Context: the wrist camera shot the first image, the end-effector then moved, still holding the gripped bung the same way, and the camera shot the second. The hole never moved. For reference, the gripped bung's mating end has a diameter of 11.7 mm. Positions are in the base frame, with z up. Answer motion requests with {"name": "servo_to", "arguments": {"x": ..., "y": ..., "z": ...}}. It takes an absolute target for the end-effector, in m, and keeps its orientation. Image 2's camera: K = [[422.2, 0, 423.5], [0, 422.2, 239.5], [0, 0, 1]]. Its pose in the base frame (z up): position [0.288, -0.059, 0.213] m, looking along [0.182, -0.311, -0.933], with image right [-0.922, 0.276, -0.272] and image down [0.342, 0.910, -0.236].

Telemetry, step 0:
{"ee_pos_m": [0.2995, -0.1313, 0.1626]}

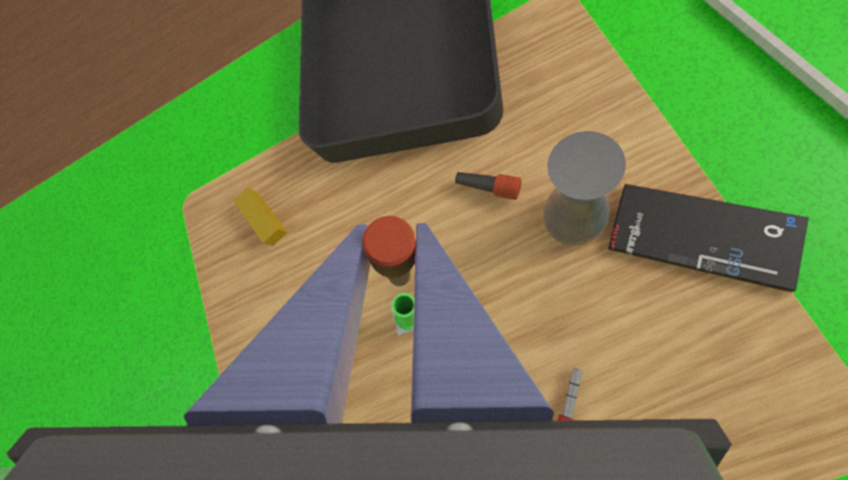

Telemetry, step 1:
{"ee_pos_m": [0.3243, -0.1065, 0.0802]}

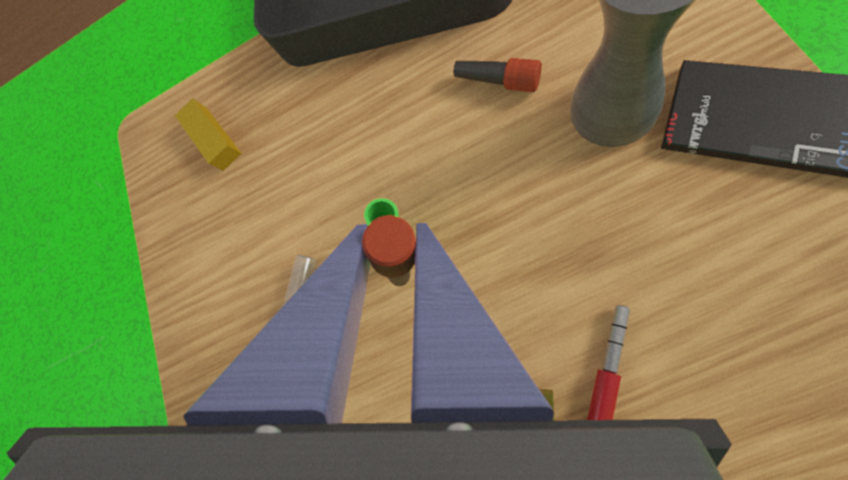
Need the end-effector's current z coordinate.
0.0802 m
